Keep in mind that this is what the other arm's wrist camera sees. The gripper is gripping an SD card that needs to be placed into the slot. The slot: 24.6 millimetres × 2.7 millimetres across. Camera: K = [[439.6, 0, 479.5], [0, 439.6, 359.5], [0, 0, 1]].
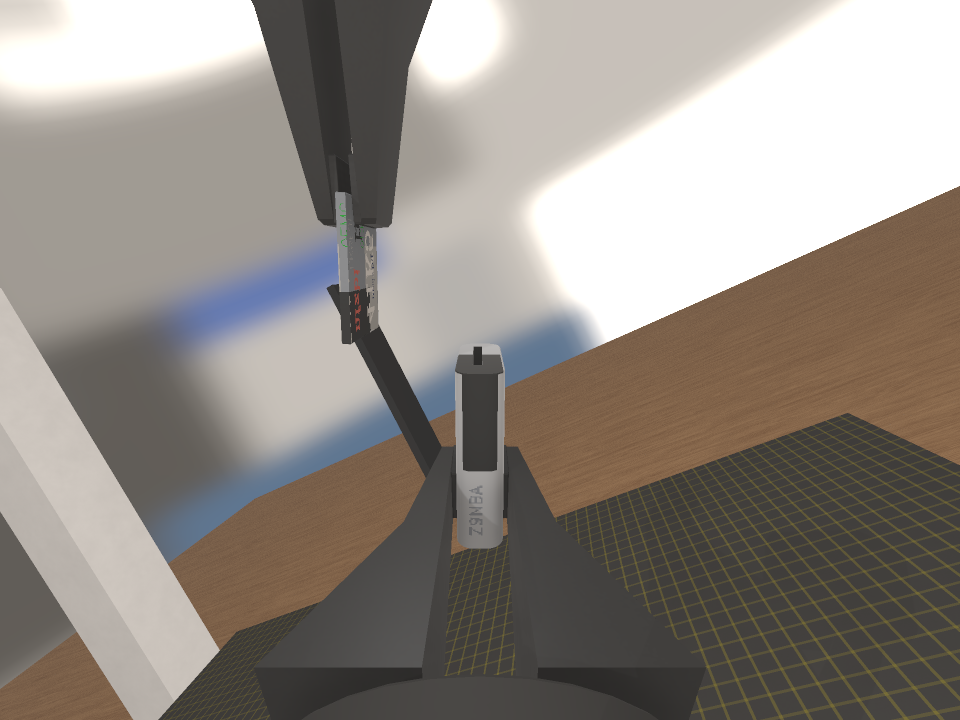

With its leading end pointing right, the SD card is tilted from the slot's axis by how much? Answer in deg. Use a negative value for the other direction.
-1.6

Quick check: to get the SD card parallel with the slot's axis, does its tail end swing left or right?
left

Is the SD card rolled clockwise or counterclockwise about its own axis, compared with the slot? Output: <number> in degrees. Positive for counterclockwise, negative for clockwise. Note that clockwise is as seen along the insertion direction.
-1.7

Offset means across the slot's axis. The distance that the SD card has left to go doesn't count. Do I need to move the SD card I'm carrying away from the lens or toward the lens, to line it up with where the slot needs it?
I need to move it away from the lens.

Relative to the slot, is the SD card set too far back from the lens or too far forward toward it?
Too far forward toward the lens, 14.1 mm.

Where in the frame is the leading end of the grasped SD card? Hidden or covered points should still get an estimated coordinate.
(362, 334)

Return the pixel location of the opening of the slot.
(477, 354)

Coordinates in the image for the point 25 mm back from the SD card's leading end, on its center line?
(358, 230)

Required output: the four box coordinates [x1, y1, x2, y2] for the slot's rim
[472, 346, 482, 364]

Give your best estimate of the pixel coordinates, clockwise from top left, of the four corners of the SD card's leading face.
(341, 344), (371, 327), (378, 327), (351, 344)

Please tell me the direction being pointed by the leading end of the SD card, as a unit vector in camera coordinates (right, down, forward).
[-0.03, 0.97, 0.23]

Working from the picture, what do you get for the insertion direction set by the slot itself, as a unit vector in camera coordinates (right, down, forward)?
[0.00, 0.97, 0.23]

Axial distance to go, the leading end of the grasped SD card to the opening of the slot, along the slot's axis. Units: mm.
9.1 mm

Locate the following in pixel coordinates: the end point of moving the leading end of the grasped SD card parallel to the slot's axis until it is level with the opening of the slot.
(364, 370)

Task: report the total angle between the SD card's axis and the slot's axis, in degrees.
1.6°
